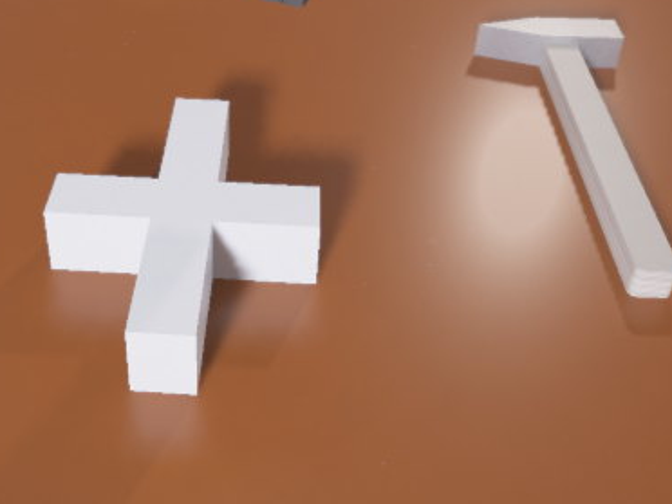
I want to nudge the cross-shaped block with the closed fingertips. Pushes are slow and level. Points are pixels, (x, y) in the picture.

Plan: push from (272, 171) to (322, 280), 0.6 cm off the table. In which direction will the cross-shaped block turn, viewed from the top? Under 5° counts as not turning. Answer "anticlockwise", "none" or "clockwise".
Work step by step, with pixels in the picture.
In the picture, it goes mostly down.
The center of mass is at (185, 228). Projected to the push's height, it's at (185, 245).
The push's line passes right of the center of mass.
Pushing down, right of the center of mass, turns it clockwise.
Answer: clockwise
